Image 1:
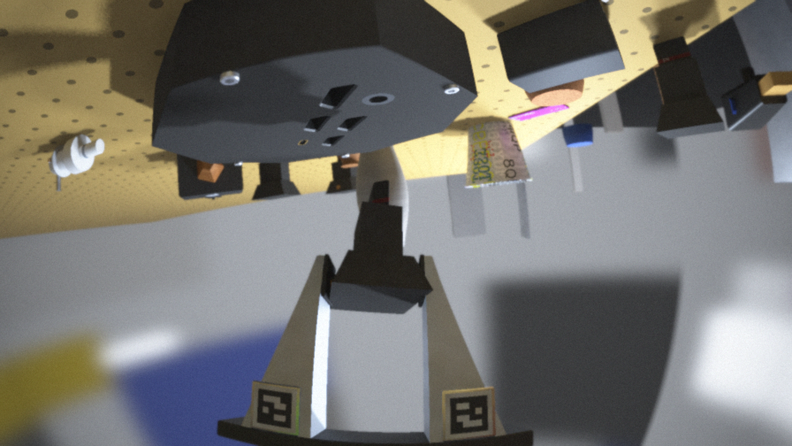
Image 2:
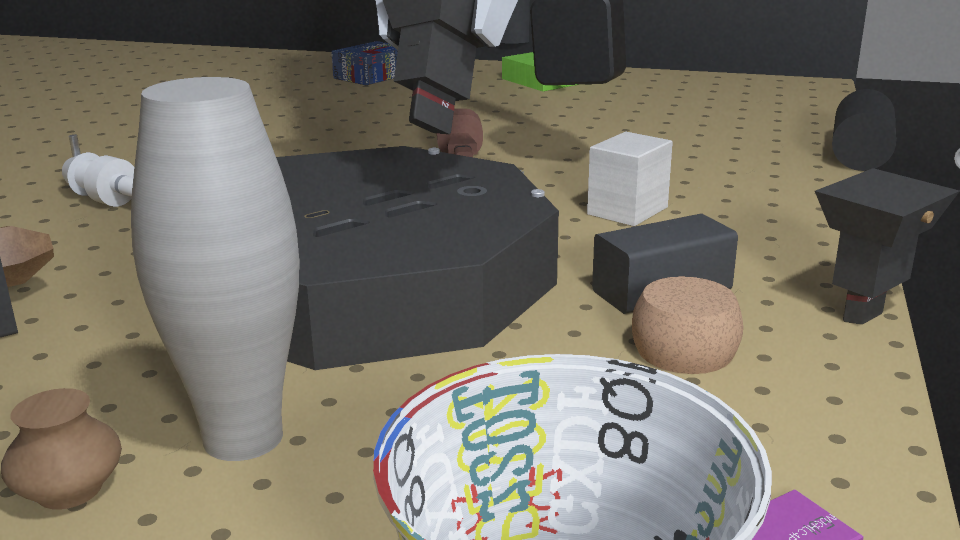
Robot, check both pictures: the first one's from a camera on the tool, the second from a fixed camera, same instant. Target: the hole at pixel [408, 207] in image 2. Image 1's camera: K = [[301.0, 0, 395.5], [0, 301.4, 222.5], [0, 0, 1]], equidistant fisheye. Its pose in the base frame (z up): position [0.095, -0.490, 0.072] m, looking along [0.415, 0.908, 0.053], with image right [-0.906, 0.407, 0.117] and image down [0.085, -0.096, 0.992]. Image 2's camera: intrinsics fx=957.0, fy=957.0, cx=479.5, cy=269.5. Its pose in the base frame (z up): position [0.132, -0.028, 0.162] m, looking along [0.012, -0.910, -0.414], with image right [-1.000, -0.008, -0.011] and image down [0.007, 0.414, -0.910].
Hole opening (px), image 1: (350, 124)
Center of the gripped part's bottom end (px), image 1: (377, 192)
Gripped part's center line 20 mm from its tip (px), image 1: (376, 232)
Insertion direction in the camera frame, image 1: [-0.12, -0.99, -0.05]
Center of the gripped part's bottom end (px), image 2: (427, 127)
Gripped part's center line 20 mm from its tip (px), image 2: (434, 75)
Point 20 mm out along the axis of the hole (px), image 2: (406, 158)
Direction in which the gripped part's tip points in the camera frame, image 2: [-0.13, 0.98, -0.14]
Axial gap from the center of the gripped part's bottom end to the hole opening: 33 mm
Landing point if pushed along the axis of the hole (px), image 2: (429, 210)
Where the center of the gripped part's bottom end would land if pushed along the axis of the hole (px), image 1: (369, 120)
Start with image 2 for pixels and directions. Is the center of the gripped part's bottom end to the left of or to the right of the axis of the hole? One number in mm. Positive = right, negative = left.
8
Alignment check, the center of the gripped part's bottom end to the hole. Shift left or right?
Left
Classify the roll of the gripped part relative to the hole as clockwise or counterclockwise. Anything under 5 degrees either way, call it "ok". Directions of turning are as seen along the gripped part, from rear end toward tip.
Counterclockwise
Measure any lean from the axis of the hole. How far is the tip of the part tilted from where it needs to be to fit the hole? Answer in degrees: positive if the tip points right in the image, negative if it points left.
-10°
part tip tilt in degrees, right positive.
-10
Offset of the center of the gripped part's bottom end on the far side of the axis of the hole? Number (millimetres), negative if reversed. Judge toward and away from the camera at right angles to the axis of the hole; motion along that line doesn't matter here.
-4
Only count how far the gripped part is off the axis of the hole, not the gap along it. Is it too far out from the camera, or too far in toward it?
Too far in toward the camera, 4 mm.
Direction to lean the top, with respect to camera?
Toward the camera.
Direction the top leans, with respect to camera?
Away from the camera.
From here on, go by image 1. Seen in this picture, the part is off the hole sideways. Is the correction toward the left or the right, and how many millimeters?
Toward the left, 9 mm
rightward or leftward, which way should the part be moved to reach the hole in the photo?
leftward
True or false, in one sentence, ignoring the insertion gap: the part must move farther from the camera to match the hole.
True, it must move farther from the camera.
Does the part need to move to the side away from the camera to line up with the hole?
Yes
